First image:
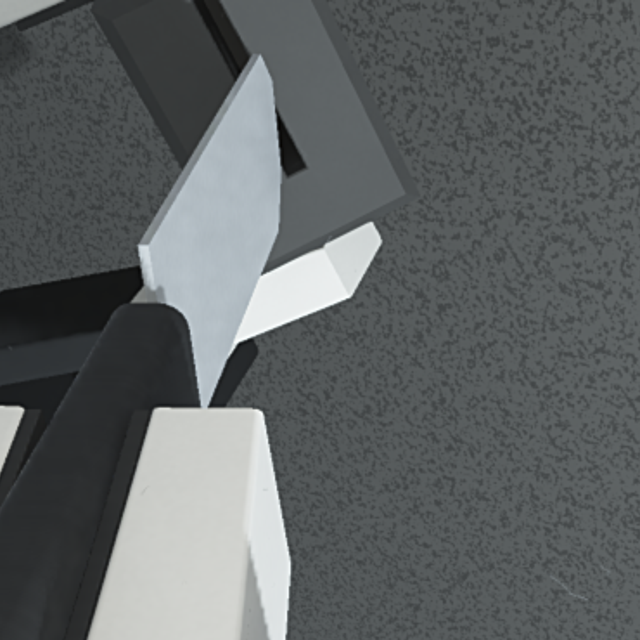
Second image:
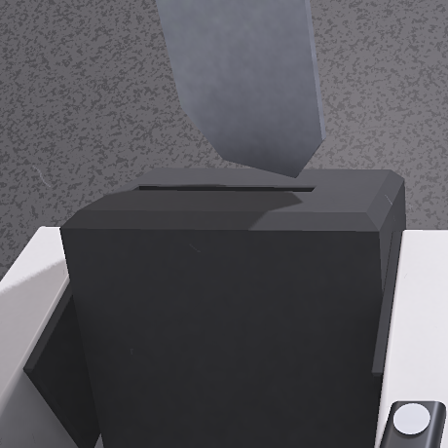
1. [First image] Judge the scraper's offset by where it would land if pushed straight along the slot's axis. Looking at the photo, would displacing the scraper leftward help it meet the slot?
Yes
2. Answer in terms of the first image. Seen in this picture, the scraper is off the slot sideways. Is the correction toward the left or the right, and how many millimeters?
Toward the left, 2.7 mm
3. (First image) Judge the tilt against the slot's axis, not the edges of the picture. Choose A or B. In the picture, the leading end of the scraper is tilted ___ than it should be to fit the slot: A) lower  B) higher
B
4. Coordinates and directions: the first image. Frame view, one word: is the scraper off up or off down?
down
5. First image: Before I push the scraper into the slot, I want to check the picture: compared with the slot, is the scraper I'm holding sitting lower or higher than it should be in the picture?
lower
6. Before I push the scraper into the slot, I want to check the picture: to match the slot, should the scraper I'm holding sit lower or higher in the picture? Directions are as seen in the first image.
higher
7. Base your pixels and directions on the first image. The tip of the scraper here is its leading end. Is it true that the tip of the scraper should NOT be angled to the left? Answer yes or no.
no
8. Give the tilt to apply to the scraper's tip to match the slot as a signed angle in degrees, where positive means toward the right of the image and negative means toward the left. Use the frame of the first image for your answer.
-14°
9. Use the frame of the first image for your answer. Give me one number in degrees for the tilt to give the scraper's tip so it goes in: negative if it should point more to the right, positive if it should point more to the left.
+14°
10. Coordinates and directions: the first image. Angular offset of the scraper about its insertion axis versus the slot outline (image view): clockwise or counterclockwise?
clockwise
